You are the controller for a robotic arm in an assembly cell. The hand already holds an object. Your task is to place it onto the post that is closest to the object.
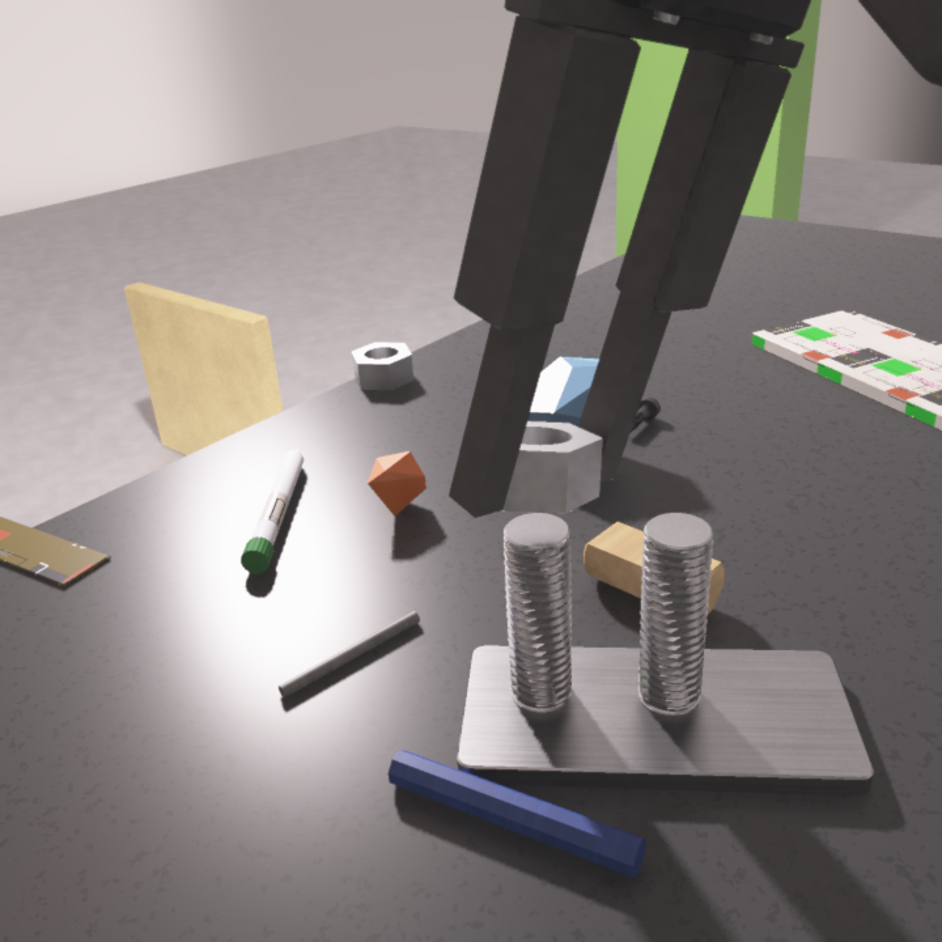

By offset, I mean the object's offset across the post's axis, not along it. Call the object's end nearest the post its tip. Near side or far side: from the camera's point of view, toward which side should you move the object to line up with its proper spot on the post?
Far side

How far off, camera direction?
4 mm too close to the camera.

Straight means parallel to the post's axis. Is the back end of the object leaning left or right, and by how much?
Right, 4°

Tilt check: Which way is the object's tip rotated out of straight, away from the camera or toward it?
The tip is rotated 12° toward the camera.

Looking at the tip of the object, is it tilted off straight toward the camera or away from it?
Toward

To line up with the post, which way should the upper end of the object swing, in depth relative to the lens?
Toward the lens

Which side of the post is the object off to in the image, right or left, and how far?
Left, 1 mm
